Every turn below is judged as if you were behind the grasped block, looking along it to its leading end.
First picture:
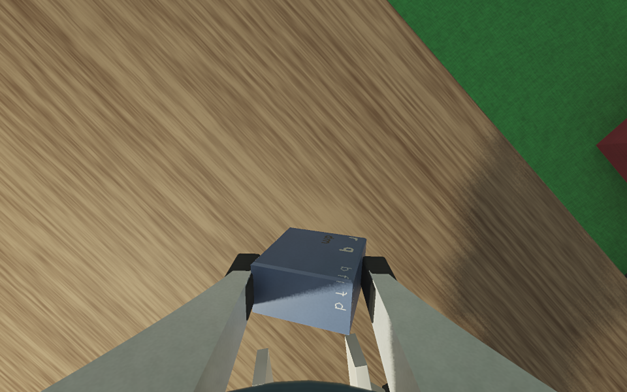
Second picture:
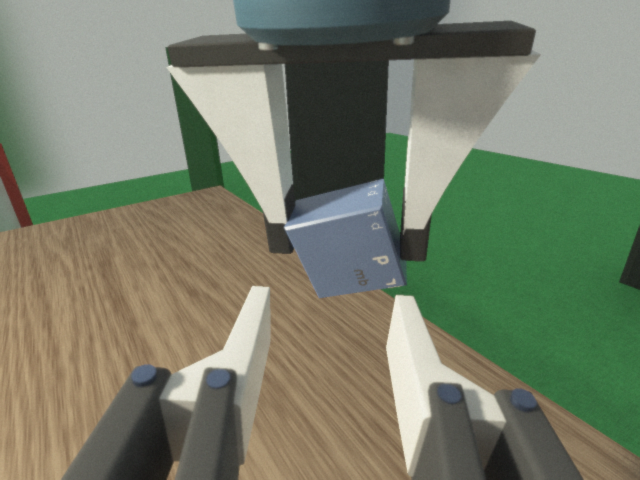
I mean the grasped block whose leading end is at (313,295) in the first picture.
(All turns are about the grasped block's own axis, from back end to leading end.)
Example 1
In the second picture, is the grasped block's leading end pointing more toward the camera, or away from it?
toward
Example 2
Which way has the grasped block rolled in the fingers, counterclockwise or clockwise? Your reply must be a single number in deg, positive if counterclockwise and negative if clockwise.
-17
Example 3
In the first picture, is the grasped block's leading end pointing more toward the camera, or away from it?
away
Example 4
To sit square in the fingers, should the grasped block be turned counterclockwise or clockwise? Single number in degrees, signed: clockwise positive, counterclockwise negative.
-17
